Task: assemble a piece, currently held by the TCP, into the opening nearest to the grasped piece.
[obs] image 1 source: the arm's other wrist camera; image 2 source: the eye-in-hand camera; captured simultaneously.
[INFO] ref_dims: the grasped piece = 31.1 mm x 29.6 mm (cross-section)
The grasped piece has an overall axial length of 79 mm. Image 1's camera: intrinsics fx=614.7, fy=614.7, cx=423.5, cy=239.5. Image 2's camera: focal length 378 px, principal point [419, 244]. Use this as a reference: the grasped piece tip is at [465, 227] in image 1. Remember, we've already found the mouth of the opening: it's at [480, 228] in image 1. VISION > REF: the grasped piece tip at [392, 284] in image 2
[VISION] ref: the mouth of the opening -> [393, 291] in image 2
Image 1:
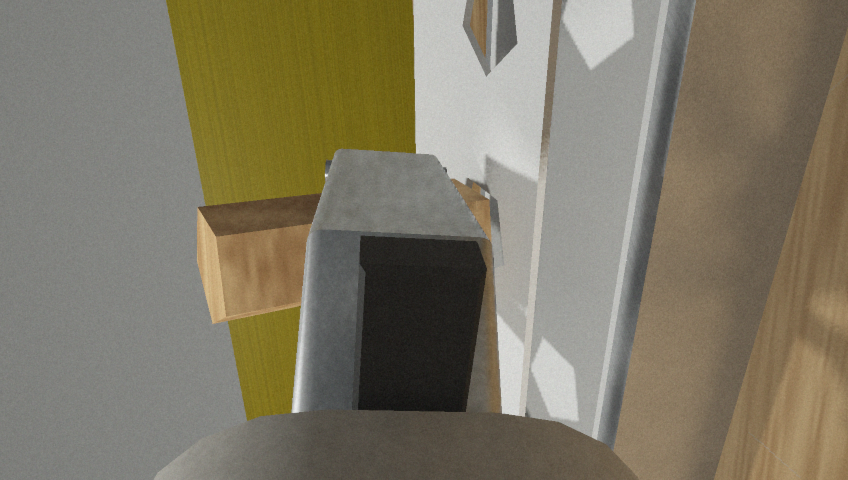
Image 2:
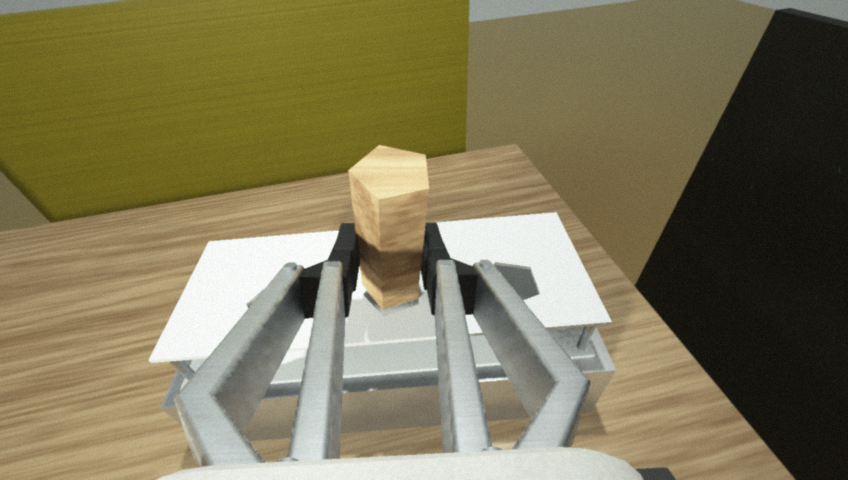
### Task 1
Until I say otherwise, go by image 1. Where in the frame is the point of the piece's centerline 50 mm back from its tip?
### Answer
[316, 251]

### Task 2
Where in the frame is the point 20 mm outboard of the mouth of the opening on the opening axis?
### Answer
[421, 239]

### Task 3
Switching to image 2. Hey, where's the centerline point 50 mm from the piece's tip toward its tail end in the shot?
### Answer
[392, 221]

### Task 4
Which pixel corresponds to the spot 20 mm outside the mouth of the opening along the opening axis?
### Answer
[388, 266]

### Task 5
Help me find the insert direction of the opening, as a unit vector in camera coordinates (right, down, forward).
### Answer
[0.06, 0.72, 0.69]

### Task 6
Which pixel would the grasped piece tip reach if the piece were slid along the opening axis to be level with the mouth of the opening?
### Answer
[393, 288]

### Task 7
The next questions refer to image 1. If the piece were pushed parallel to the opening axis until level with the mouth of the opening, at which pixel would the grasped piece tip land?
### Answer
[477, 225]

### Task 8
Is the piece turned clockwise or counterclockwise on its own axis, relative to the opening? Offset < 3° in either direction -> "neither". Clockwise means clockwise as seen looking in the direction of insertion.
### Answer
neither

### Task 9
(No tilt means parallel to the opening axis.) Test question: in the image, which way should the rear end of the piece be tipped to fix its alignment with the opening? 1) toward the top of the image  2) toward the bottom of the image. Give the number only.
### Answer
2

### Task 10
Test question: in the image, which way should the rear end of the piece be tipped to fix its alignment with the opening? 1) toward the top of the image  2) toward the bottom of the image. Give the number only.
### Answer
2

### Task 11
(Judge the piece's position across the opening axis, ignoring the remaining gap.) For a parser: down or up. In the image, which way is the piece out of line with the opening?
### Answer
up

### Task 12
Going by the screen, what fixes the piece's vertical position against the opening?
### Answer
Bring it lower

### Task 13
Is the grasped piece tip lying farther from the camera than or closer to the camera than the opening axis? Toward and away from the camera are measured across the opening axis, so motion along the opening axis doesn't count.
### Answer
farther

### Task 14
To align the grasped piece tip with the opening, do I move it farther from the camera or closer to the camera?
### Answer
closer

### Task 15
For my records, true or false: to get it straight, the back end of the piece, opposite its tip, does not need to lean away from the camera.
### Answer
False

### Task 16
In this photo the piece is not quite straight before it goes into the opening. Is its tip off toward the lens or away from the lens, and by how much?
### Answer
Away from the lens, 10°
